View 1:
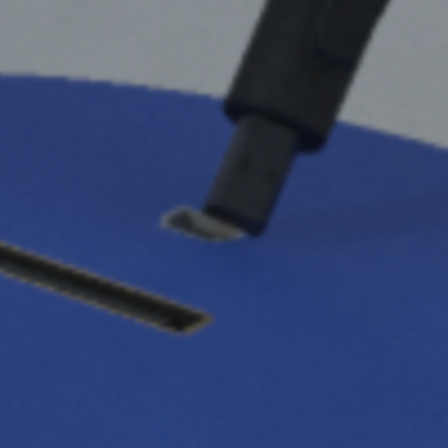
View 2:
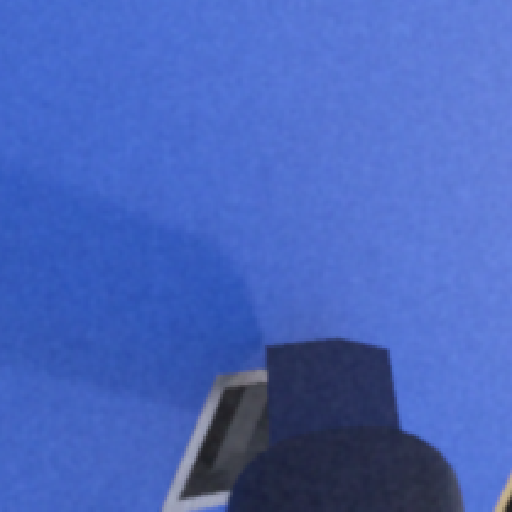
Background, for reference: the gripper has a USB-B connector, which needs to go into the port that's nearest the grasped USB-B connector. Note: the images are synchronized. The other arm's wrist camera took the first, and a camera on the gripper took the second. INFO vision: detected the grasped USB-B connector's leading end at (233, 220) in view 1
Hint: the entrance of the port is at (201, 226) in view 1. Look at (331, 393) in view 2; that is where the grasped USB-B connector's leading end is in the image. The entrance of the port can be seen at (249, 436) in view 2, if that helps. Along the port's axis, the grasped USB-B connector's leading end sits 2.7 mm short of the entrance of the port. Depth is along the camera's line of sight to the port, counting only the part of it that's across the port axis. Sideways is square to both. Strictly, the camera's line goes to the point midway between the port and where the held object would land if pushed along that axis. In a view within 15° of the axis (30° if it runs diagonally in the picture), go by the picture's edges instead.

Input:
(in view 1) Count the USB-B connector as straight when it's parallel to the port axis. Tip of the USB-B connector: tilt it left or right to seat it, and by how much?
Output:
Right by 11°
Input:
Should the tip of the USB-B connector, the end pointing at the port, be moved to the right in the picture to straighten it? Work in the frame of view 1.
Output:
Yes
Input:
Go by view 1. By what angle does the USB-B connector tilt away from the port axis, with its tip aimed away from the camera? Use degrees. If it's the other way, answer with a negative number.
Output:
-31
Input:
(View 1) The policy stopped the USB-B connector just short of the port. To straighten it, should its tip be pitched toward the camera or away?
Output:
Its tip should be pitched away from the camera.
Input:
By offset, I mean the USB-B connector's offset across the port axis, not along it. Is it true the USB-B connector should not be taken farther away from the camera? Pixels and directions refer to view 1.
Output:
No
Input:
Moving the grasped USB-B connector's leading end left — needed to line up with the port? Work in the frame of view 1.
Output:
yes
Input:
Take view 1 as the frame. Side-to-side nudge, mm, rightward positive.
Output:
-4 mm
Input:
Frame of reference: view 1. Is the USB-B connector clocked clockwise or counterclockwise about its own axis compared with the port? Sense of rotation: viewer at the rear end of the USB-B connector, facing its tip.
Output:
counterclockwise
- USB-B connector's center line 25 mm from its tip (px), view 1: (313, 30)
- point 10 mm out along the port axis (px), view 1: (217, 146)
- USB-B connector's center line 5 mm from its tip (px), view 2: (337, 445)
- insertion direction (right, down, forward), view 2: [-0.58, -0.42, 0.70]
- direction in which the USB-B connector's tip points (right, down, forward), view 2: [-0.08, -0.30, 0.95]
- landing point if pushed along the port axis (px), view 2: (306, 364)
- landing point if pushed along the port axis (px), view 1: (229, 242)
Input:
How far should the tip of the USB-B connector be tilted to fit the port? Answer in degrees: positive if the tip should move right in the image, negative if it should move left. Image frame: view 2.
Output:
-21°
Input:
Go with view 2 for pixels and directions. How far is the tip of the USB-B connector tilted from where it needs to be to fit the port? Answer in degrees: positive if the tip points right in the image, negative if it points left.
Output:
+21°
